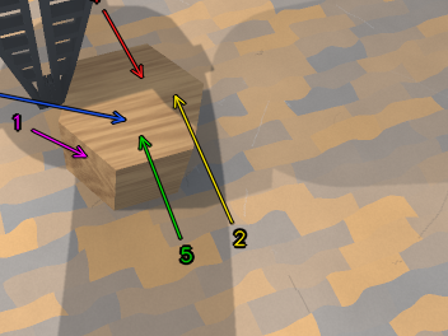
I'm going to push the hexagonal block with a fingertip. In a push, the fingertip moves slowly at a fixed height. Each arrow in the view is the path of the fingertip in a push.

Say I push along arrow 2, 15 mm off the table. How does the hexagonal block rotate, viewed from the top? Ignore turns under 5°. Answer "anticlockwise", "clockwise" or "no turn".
anticlockwise

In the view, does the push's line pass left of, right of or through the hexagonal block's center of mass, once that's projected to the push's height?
Right of it

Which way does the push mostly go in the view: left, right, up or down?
up
